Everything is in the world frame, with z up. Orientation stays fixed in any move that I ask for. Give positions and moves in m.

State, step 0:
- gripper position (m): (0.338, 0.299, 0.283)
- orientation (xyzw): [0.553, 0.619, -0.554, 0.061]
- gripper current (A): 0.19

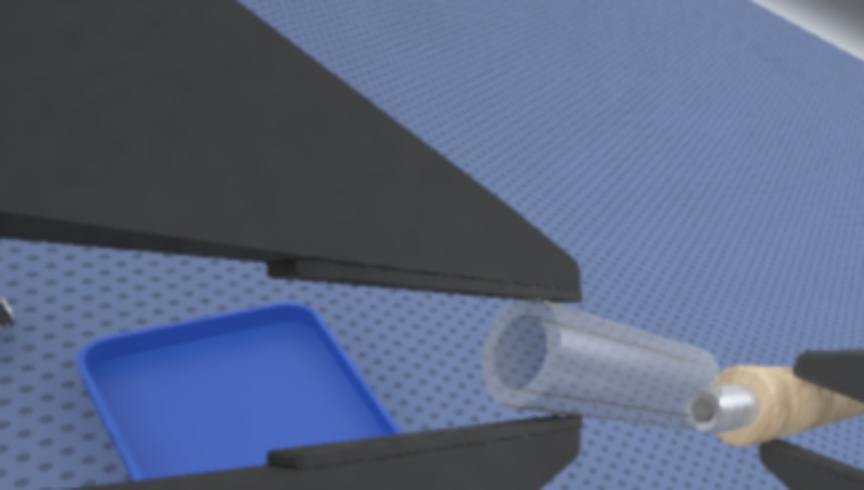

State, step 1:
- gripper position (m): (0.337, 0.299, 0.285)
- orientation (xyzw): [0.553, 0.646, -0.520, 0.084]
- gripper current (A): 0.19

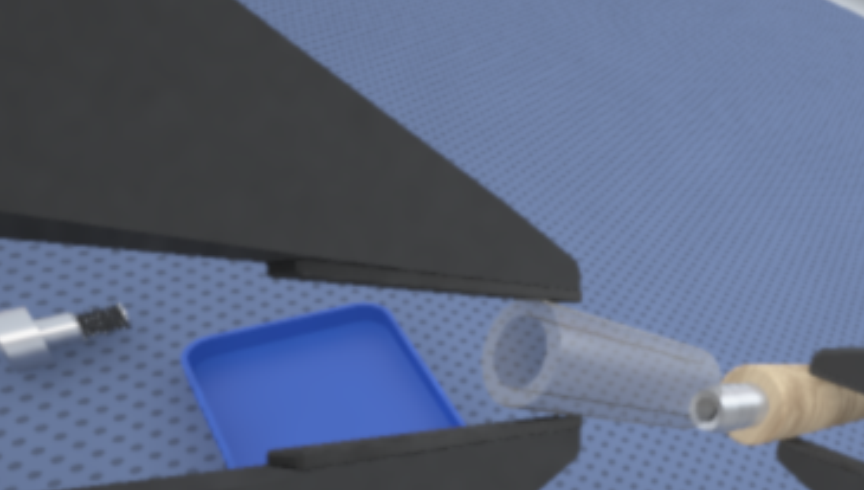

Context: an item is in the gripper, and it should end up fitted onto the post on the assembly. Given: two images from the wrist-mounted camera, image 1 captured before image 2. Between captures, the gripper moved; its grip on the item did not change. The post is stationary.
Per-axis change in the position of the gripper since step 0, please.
(-0.001, 0.000, 0.002)
